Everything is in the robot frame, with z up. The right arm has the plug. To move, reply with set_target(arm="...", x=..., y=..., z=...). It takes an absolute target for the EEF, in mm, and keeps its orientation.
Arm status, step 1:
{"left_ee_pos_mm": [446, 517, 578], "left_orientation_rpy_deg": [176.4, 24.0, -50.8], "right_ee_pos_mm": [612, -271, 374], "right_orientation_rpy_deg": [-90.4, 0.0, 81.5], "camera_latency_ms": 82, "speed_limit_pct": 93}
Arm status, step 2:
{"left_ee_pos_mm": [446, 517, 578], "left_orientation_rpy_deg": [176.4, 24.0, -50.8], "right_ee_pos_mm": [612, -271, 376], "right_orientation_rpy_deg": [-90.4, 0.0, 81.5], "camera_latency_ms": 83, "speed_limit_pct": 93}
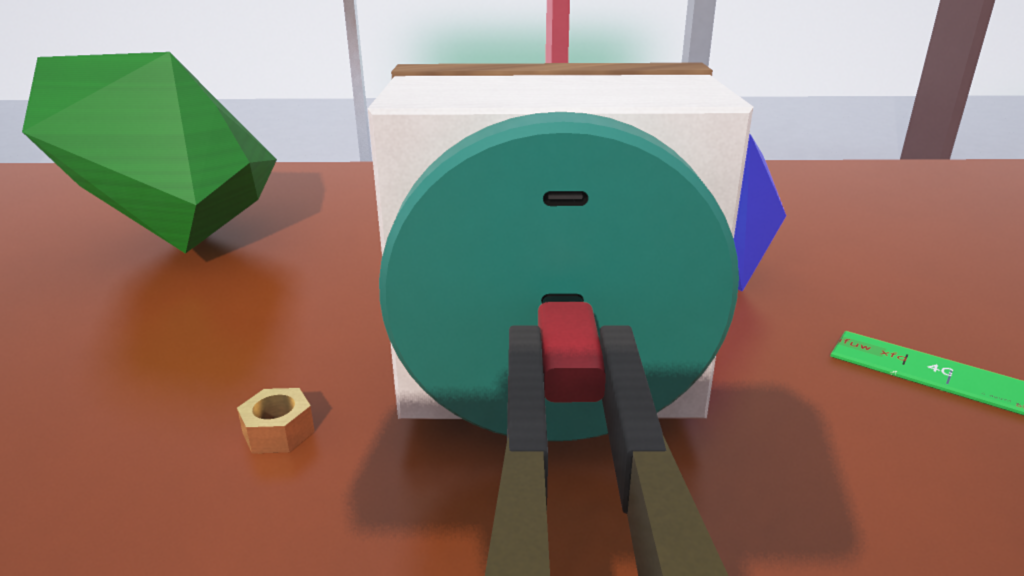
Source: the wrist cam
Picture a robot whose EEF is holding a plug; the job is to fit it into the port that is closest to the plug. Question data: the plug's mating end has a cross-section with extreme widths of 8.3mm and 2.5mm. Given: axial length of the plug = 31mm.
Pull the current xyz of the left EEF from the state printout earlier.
[446, 517, 578]

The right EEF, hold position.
set_target(arm="right", x=612, y=-271, z=376)

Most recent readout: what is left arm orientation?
[176.4, 24.0, -50.8]
